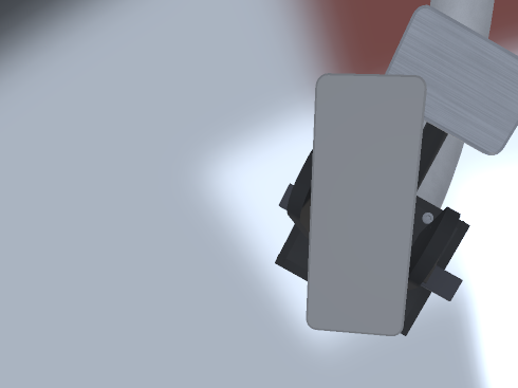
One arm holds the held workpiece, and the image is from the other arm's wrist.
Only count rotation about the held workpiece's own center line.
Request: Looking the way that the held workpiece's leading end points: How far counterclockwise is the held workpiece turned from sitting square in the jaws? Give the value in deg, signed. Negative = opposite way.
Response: -25
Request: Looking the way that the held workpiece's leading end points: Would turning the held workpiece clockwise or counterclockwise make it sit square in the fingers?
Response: Counterclockwise
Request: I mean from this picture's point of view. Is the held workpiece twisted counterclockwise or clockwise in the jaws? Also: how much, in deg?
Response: Counterclockwise, 25 degrees
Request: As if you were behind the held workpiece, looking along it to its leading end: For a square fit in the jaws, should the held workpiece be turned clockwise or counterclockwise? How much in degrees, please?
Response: Counterclockwise, 25 degrees
